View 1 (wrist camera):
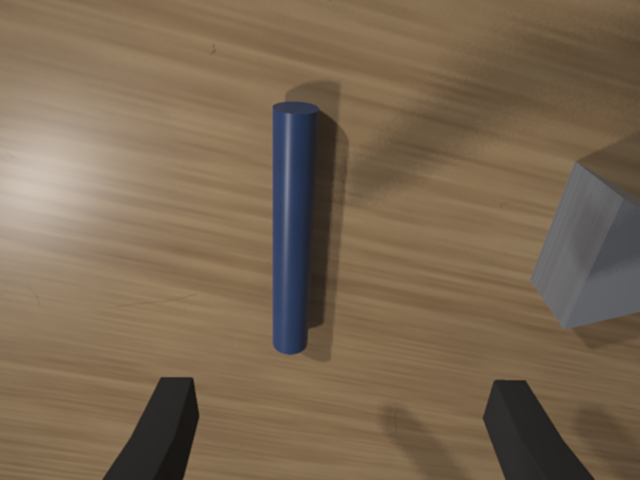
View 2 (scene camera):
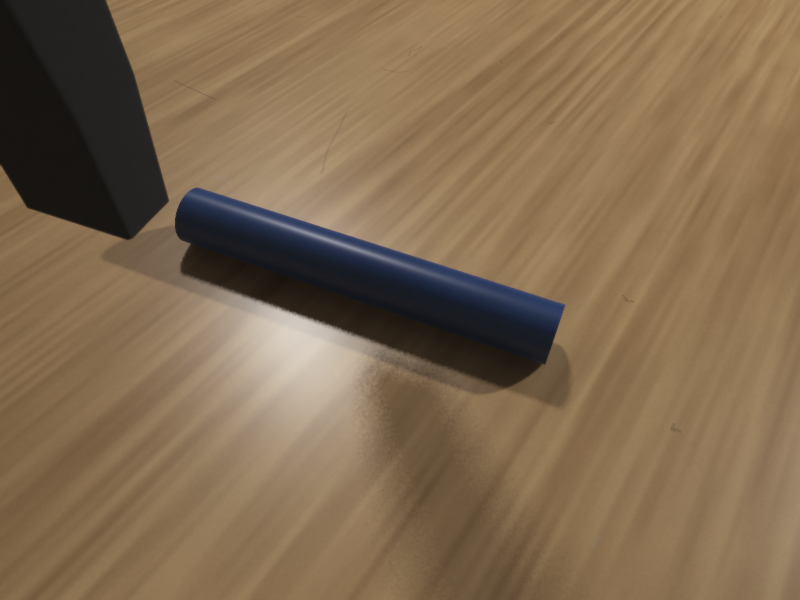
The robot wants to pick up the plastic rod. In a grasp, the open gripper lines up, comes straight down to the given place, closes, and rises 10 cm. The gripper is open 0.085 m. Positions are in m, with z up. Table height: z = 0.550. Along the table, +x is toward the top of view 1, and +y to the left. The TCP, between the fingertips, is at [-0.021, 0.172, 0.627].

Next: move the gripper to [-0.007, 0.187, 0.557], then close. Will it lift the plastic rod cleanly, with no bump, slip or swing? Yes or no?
Yes

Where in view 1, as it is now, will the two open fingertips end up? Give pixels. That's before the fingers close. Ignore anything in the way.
[191, 236] and [401, 239]

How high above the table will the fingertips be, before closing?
0.007 m

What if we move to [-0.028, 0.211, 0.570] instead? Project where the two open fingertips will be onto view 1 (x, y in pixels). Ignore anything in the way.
[130, 297] and [342, 300]

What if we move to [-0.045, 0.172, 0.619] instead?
[211, 429] and [467, 431]
